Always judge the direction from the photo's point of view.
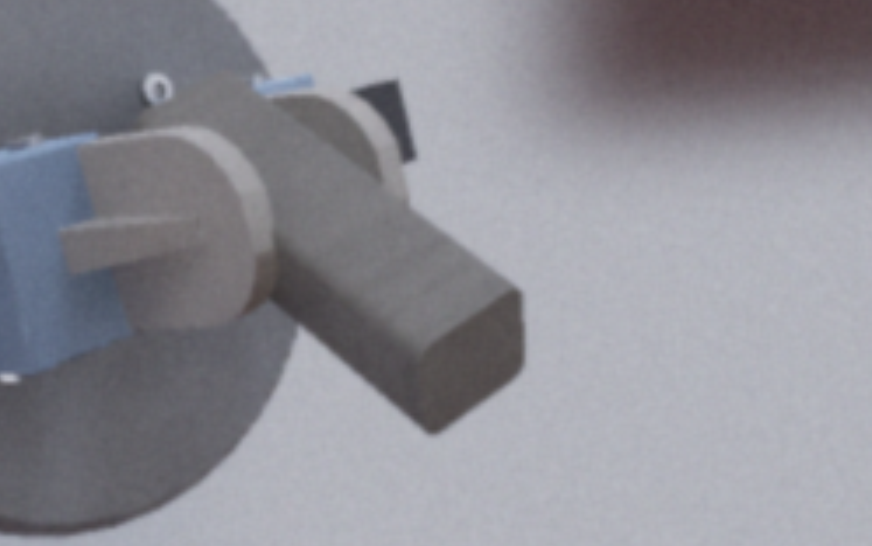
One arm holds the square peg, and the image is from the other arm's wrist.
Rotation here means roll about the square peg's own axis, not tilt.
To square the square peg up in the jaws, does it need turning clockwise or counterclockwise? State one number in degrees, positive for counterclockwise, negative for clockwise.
-19
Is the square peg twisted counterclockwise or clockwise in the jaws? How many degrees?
counterclockwise, 19 degrees
